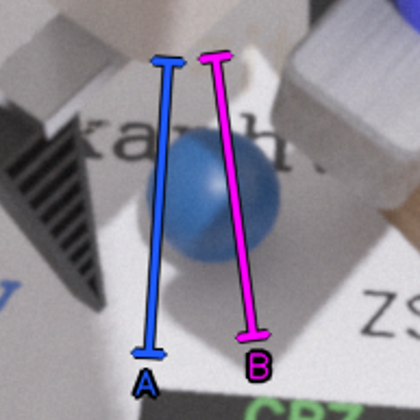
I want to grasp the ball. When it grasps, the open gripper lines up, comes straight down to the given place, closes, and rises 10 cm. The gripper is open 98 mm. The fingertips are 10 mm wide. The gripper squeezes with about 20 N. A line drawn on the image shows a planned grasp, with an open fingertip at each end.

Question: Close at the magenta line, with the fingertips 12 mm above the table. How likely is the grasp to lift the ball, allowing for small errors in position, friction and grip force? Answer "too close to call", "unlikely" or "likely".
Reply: likely
